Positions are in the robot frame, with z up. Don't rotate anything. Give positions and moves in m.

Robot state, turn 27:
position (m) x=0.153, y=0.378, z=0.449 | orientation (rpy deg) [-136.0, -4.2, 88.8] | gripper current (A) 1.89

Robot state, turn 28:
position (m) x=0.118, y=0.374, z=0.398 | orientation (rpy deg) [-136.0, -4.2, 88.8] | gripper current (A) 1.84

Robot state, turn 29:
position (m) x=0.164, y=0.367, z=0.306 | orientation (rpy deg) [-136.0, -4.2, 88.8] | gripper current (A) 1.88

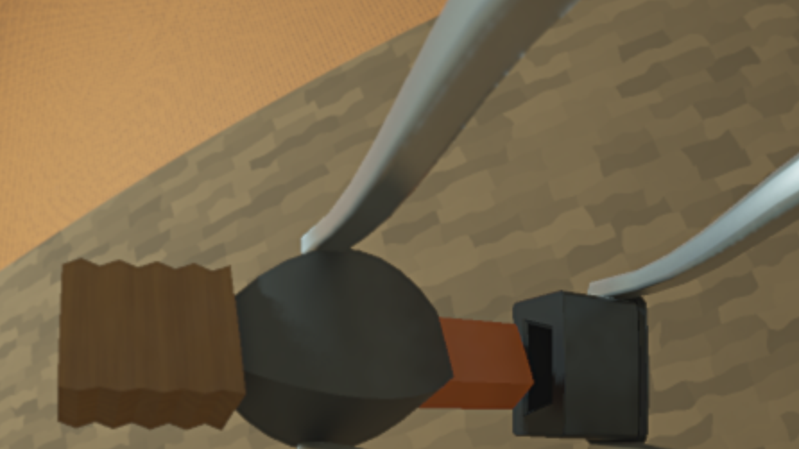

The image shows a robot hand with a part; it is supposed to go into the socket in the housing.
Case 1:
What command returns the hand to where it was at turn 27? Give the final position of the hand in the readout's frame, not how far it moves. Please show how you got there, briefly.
Now at x=0.164, y=0.367, z=0.306
Move by x=-0.011, y=0.011, z=0.143
x: 0.164 - 0.011 = 0.153
y: 0.367 + 0.011 = 0.378
z: 0.306 + 0.143 = 0.449
Final answer: x=0.153, y=0.378, z=0.449
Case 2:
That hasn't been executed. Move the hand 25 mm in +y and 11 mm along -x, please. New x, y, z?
x=0.153, y=0.392, z=0.306
